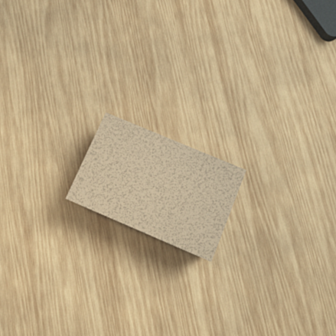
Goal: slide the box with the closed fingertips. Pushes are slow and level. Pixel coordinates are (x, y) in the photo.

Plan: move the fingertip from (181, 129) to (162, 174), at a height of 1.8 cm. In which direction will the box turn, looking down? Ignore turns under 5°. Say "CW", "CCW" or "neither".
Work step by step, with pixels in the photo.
In the photo, it goes mostly down.
The center of mass is at (155, 186).
The push's line passes through the center of mass.
Pushing down, through the center of mass, slides it with almost no turn.
Answer: neither
